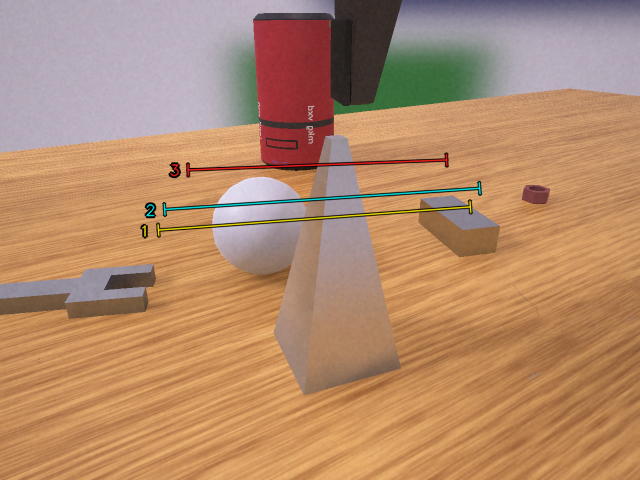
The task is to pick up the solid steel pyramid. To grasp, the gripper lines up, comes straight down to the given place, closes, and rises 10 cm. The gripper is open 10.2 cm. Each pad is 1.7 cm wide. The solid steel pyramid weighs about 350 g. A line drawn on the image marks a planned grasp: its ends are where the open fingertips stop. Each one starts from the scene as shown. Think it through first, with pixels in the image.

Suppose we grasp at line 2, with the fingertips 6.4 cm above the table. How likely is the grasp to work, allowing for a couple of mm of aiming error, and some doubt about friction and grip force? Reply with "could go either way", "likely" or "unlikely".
Open fingertips: [164, 209] and [479, 188]
Way in: clear.
The fingers overlap it by 1.8 cm from their tips.
Width at the pads: 1.4 cm
Once gripped, the pads press on it about 10° from head-on.
Weight: about 350 g
Center of mass: [334, 297], 0.1 cm horizontally from the middle of where it's gripped
The pads can hold that.
Answer: likely

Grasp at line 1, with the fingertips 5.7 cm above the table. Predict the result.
Open fingertips: [158, 230] and [470, 206]
Way in: clear.
The fingers overlap it by 2.5 cm from their tips.
Width at the pads: 1.6 cm
Once gripped, the pads press on it about 10° from head-on.
Weight: about 350 g
Center of mass: [334, 297], 0.2 cm horizontally from the middle of where it's gripped
The pads can hold that.
Answer: It's held firmly, and lifts cleanly.
